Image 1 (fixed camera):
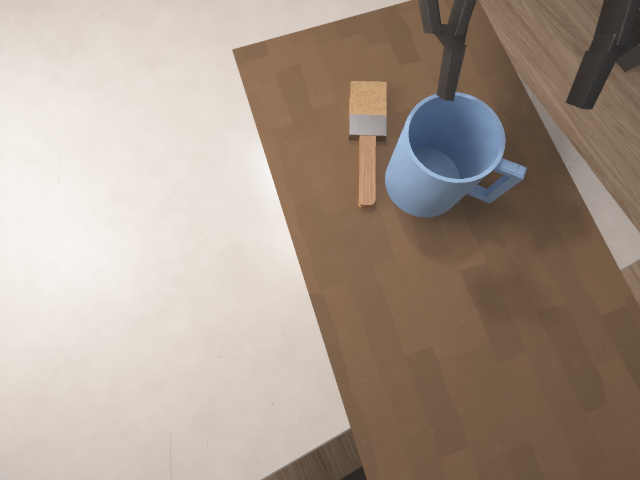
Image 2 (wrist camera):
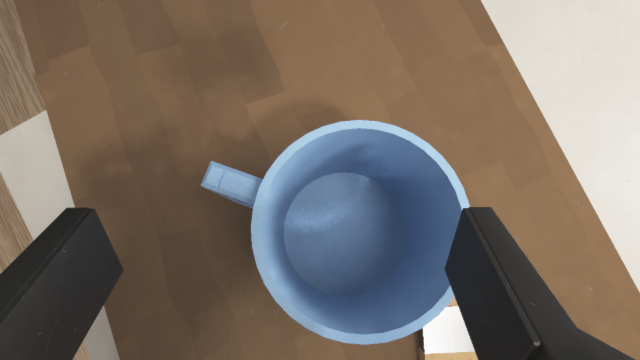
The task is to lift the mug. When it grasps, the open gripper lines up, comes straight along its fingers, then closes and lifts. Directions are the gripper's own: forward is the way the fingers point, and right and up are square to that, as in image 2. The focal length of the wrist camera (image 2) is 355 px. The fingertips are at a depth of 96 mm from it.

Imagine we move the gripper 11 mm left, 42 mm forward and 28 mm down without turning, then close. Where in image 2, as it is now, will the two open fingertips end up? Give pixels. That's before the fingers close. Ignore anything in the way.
[156, 216] and [379, 215]

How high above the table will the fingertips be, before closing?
93 mm

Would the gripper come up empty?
No.
